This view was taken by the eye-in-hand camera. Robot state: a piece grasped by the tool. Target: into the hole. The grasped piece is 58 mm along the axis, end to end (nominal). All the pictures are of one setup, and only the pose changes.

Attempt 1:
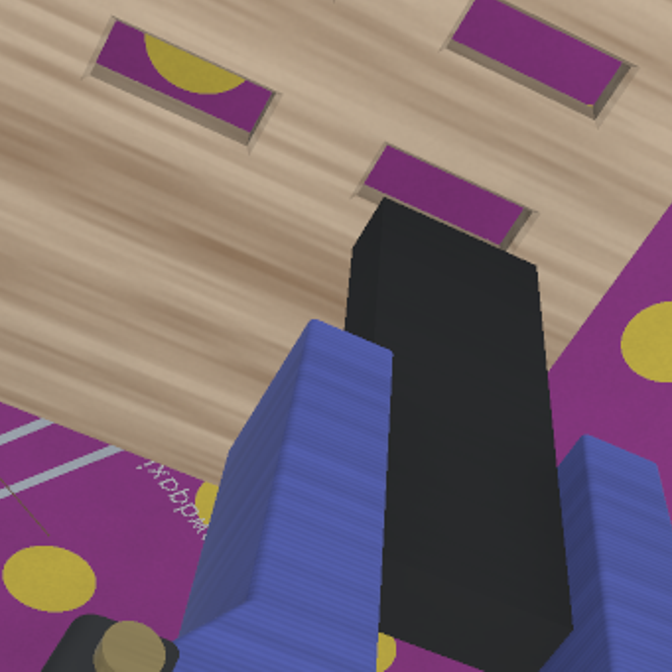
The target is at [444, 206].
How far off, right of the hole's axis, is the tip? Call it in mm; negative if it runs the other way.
0.0
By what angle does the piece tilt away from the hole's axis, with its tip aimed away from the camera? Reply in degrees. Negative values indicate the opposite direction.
0
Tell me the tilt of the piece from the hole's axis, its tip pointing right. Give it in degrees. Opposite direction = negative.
0
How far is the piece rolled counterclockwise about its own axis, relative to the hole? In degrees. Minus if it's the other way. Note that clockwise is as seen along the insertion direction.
0
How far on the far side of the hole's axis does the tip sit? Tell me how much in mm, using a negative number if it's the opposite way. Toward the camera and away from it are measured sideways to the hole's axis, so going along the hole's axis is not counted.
0.0
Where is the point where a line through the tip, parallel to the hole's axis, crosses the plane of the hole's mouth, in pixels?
[444, 206]
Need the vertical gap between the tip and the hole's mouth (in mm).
11.6 mm

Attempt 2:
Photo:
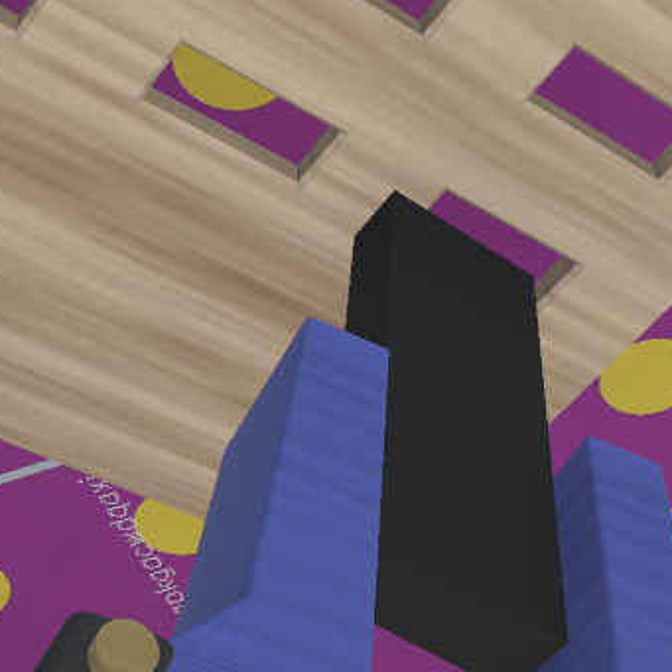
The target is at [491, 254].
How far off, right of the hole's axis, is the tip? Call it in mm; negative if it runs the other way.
-6.0
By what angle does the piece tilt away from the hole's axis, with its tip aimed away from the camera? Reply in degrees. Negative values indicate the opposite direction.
5
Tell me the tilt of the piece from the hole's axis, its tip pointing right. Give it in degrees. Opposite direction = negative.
6
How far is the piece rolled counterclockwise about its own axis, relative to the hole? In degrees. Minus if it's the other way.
1
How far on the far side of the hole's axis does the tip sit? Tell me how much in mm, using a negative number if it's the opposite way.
-2.9
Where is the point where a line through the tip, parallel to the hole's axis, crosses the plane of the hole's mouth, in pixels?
[442, 247]
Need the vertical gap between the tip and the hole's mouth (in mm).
1.8 mm

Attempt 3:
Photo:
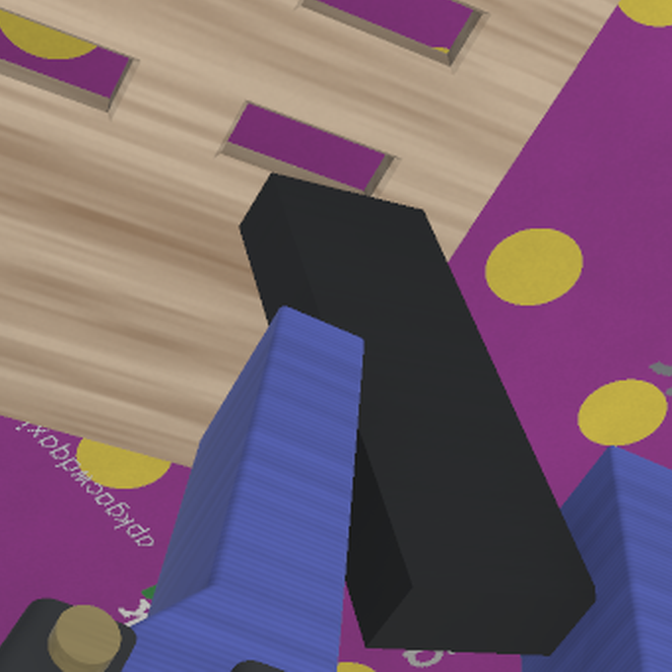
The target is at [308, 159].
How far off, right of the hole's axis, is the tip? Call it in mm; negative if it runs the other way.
2.6
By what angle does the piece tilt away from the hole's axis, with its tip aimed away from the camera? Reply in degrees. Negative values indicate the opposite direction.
-6
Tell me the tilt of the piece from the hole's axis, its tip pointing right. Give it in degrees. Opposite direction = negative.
-11
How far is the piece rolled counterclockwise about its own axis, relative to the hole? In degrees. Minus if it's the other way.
-2
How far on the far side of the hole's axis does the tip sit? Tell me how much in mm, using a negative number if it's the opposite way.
-5.1
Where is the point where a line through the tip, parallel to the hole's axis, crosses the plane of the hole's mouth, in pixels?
[324, 126]
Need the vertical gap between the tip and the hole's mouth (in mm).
20.6 mm

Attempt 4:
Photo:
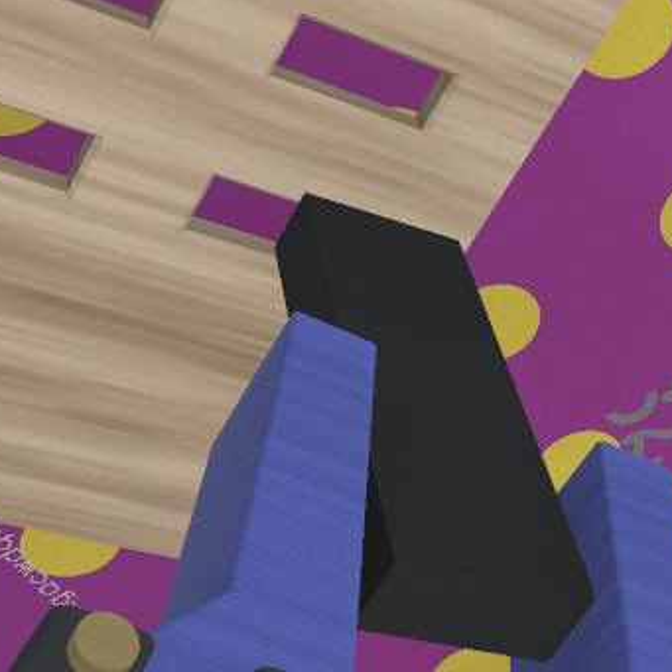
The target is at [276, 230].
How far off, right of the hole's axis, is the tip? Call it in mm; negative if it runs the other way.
11.1
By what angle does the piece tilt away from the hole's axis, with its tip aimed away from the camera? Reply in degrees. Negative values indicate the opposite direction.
0
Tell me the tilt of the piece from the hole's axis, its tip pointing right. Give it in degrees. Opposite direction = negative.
0
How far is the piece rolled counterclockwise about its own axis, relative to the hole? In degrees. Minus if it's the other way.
1
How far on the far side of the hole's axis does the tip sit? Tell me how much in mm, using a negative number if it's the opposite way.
-3.2
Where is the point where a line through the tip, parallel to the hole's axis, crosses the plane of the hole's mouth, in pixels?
[352, 190]
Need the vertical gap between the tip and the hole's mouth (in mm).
11.9 mm

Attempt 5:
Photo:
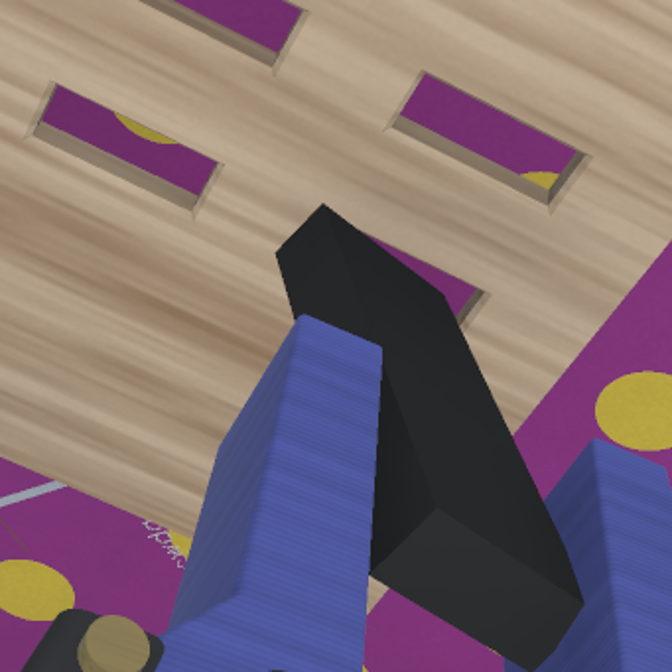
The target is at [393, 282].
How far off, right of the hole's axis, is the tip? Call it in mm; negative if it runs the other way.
-4.3
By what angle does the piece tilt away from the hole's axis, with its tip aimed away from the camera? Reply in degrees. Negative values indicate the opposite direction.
11
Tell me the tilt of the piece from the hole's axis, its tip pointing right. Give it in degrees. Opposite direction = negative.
-18
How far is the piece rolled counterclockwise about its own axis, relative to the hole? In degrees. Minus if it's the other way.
-18
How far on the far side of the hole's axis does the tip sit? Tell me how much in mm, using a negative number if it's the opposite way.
-3.0
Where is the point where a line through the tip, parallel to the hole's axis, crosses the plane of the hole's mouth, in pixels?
[365, 258]
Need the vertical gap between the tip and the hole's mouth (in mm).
3.3 mm

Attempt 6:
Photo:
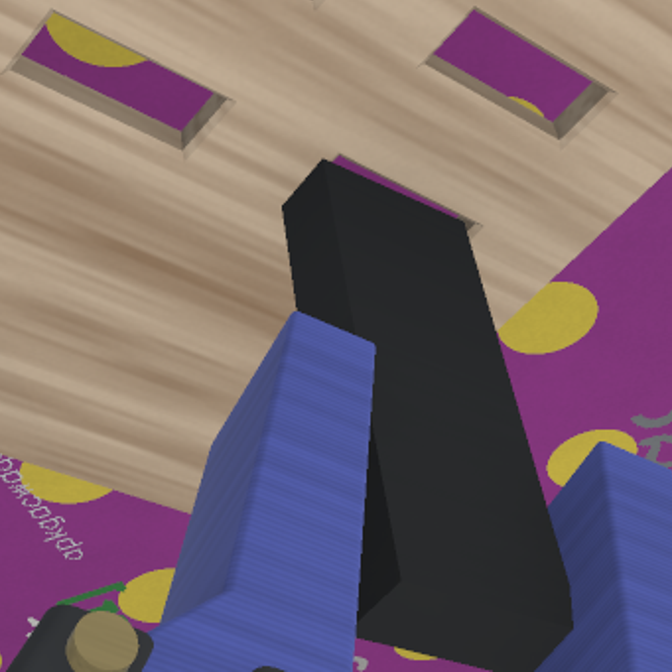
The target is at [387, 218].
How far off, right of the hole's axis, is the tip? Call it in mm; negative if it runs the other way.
-1.5
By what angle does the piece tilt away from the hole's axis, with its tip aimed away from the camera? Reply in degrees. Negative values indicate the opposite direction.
0
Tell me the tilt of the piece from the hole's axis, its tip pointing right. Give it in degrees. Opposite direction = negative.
0
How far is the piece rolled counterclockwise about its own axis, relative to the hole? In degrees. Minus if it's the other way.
2
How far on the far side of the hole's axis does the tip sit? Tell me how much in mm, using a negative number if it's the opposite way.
-1.3
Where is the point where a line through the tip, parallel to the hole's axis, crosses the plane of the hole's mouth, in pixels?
[374, 213]
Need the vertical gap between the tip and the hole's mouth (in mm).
0.2 mm

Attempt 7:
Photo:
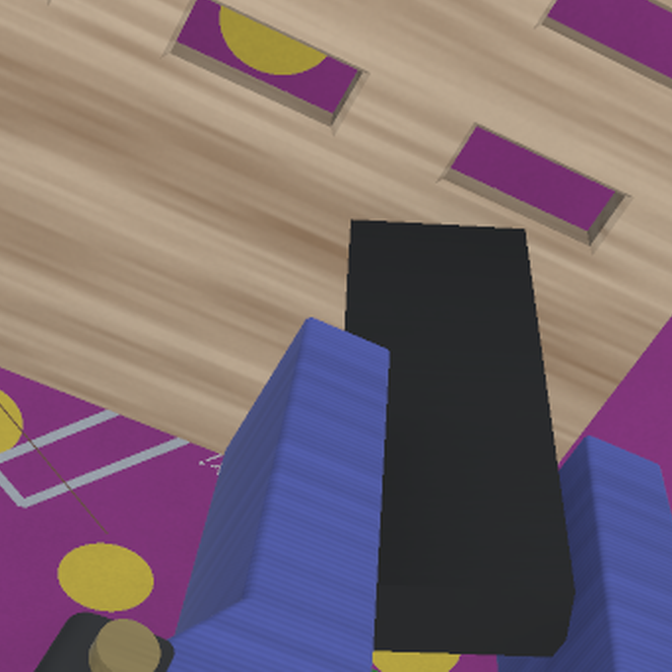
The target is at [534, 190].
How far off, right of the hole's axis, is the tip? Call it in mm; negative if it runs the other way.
-13.2
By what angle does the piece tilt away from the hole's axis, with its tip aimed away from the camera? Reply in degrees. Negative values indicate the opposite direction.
-1
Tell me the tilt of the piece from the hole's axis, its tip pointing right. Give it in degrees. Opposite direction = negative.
-2
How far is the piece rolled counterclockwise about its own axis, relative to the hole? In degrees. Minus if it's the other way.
23
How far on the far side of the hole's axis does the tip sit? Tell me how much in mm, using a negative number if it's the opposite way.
4.3
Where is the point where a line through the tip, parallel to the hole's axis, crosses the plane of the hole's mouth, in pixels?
[435, 223]
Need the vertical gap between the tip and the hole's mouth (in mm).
6.7 mm

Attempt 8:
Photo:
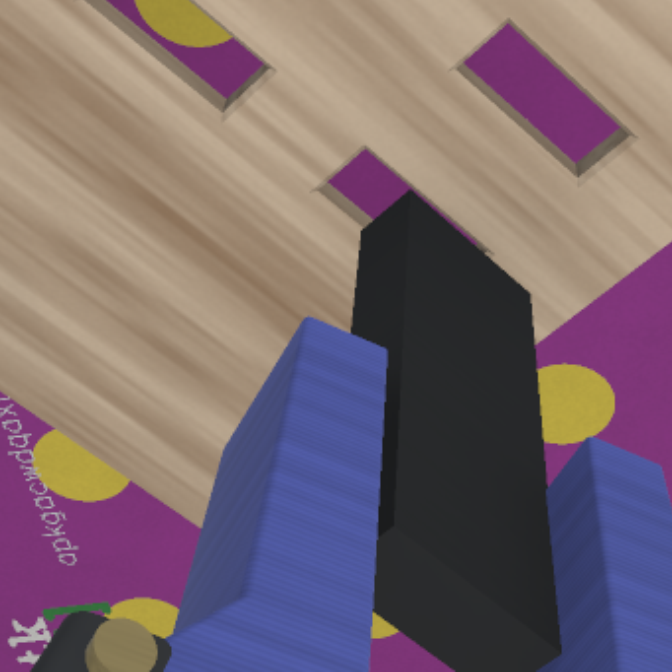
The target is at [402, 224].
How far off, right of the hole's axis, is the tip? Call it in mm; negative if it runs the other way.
5.9
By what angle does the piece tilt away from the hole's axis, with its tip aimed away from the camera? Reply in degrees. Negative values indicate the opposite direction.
2
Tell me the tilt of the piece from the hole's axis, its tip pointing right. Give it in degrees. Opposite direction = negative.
-1
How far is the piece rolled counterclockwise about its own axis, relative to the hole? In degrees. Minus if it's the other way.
-1
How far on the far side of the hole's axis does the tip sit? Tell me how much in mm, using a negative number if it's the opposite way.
1.9
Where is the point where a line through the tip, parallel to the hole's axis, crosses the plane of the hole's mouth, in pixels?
[447, 238]
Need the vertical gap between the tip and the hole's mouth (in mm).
5.4 mm
